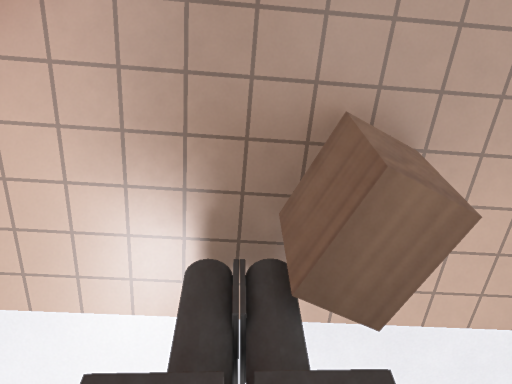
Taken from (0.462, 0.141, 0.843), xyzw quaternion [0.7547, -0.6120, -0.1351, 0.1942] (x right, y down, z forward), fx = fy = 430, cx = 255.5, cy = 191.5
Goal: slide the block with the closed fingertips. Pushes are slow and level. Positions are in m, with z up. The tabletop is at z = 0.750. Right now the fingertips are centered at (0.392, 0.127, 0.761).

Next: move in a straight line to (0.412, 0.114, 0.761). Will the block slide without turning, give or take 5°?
Yes

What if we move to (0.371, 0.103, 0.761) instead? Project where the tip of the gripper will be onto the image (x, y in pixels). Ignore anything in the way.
(309, 368)
